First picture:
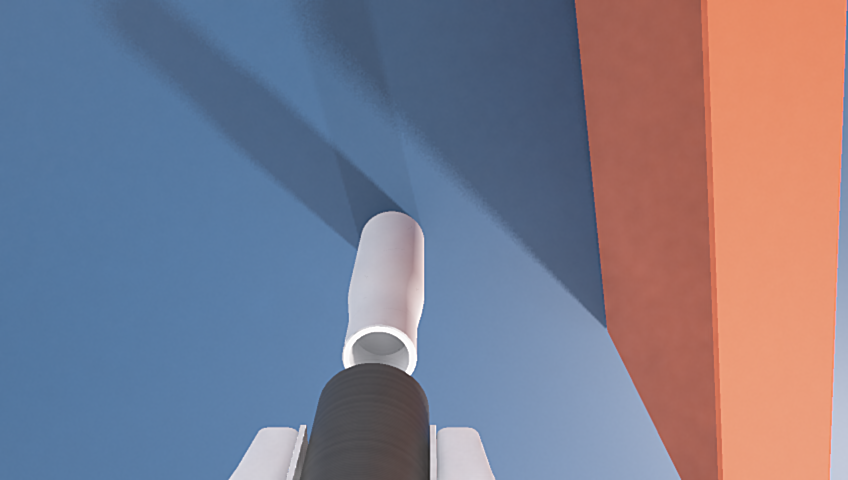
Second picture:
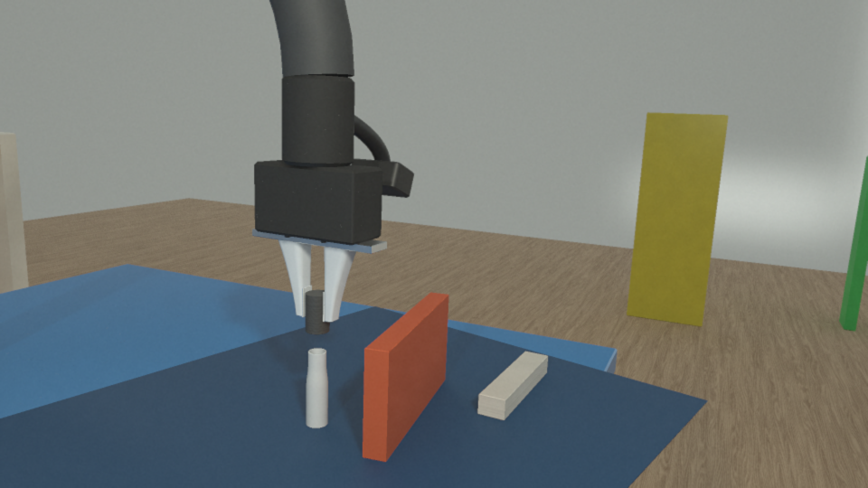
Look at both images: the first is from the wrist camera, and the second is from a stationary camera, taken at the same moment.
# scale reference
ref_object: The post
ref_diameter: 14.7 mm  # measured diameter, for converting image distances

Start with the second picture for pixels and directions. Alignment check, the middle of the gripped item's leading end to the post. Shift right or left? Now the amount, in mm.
0 mm

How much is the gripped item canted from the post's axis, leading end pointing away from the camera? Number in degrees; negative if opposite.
0

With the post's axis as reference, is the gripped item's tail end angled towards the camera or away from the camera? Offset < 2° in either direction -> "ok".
ok

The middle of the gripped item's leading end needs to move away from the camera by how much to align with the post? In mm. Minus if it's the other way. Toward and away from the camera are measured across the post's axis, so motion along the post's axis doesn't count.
0
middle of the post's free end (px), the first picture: (379,358)
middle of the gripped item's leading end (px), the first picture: (373,409)
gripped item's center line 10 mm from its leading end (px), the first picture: (369,446)
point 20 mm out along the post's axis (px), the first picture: (372,418)
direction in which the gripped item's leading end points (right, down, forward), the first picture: [0.00, -0.37, 0.93]
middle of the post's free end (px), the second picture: (317,351)
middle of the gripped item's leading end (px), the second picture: (317,330)
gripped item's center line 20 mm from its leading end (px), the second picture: (317,306)
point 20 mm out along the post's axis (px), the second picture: (317,327)
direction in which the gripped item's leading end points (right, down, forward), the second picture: [-0.04, 0.98, 0.20]
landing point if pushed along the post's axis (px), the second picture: (317,351)
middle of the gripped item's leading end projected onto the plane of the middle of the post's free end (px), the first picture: (379,357)
